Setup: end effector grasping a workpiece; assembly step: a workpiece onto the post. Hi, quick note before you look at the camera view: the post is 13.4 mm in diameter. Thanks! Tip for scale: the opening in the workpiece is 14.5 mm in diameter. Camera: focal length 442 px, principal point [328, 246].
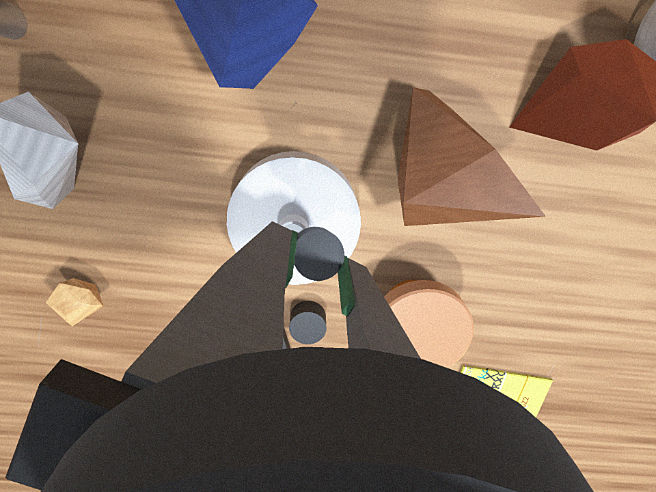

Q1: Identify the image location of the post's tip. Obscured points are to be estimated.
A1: [292, 236]

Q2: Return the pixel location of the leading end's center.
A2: [314, 250]

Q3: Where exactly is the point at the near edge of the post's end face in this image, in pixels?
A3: [293, 221]

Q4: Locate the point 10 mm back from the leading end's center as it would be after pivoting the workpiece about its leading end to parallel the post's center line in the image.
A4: [315, 261]

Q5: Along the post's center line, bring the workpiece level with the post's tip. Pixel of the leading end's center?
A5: [314, 238]

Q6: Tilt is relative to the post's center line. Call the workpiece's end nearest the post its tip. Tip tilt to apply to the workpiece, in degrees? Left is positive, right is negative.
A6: -5.3°

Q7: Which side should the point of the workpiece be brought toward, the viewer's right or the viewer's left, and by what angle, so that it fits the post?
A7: The viewer's right, 5.3°

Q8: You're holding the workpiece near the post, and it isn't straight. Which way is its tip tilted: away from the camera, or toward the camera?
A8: away

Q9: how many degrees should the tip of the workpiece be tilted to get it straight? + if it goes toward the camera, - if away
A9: +14.3°

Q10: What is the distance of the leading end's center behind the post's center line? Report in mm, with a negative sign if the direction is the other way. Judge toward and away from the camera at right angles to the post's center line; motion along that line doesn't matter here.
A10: 0
